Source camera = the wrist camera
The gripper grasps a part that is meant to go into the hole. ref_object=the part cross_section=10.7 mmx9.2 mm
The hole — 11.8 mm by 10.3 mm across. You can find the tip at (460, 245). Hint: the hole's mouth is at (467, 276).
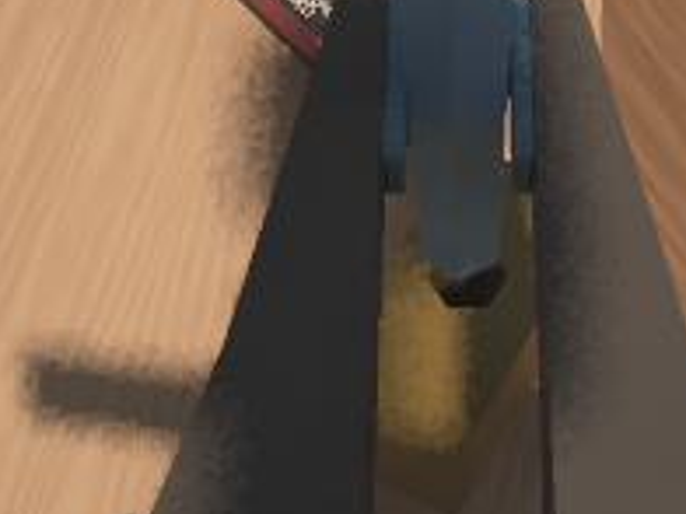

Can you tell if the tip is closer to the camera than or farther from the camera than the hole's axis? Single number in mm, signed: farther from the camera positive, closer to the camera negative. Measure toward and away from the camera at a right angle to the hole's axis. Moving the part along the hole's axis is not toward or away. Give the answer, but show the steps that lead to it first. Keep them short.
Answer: Tip at (460, 245), hole at (467, 276)
Gap along the axis ≈ 26.6 mm
Pushed straight in, it lands at (460, 311)
Its miss has a component of 35.4 px closer to the camera
Scale that way ≈ 6.1 px/mm
Offset = 35.4 / 6.1 = 5.8 mm
Answer: -5.8
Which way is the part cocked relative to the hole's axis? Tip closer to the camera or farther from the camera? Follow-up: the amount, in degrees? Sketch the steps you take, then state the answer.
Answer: Tip at (460, 245)
30 mm back along its center line: (459, 124)
If it were straight, that would be at (460, 134)
The difference has a component of 10.0 px farther from the camera
At about 8.39 px/mm, that's 10.0 / 8.39 = 1.2 mm
Its top leans asin(1.2 / 30) = 2° that way, so its tip points closer to the camera
Answer: 2 deg closer
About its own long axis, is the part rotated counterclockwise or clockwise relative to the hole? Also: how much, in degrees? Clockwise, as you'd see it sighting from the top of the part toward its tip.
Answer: 24 deg counterclockwise
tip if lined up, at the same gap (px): (468, 204)
